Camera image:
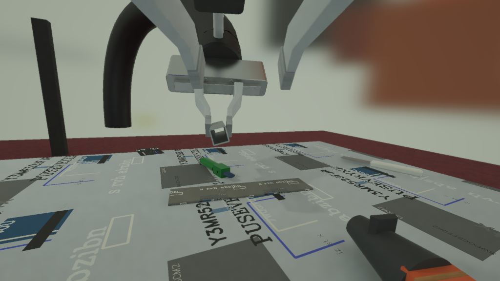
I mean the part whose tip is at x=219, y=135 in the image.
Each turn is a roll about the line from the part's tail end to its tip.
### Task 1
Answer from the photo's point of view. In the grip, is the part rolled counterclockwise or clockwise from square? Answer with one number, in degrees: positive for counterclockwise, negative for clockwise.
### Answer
+16
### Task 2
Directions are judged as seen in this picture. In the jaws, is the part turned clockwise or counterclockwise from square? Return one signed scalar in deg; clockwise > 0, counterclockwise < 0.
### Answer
-16
